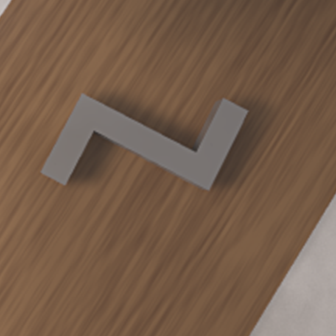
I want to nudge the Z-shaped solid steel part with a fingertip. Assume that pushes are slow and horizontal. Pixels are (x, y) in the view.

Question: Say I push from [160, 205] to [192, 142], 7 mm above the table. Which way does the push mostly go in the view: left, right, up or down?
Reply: up

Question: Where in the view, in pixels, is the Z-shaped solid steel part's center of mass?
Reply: [142, 142]

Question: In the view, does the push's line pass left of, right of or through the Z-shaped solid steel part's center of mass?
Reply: Right of it

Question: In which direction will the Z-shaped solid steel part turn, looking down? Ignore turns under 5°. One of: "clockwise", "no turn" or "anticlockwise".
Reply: anticlockwise
